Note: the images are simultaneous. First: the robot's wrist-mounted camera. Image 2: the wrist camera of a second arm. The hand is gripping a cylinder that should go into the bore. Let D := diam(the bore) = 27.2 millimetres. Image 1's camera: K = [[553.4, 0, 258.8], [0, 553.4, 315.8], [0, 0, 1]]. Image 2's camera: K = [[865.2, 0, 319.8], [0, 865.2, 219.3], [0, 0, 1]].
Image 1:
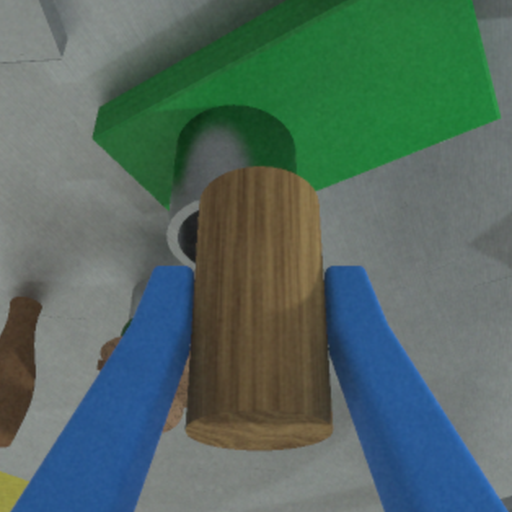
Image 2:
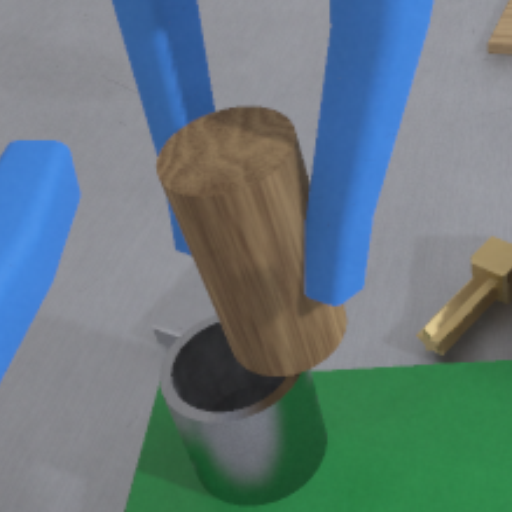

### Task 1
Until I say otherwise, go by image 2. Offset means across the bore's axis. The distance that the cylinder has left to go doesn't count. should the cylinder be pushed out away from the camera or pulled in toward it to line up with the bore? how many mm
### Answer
pulled in toward the camera, 4 mm
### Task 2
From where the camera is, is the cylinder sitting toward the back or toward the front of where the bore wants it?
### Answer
back
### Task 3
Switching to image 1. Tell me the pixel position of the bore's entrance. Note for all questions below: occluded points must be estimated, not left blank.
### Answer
(233, 241)
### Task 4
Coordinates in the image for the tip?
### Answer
(259, 208)
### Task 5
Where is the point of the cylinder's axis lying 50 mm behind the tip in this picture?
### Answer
(259, 428)
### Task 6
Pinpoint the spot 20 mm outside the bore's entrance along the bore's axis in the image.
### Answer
(232, 311)
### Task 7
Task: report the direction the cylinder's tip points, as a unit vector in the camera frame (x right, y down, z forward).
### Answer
[0.00, -0.89, 0.46]
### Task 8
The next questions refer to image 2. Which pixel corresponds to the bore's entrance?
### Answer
(232, 362)
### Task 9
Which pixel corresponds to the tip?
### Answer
(288, 328)
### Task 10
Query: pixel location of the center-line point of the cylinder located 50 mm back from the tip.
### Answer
(226, 151)
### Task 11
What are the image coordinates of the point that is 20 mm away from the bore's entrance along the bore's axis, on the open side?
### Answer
(210, 296)
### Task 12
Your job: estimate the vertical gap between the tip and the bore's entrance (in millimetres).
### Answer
1 mm
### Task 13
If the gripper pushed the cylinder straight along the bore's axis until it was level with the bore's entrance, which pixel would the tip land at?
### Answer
(289, 331)
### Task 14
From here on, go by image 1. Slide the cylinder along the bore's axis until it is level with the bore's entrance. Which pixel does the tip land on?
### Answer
(259, 204)
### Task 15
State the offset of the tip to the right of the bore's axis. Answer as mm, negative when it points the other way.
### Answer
+6
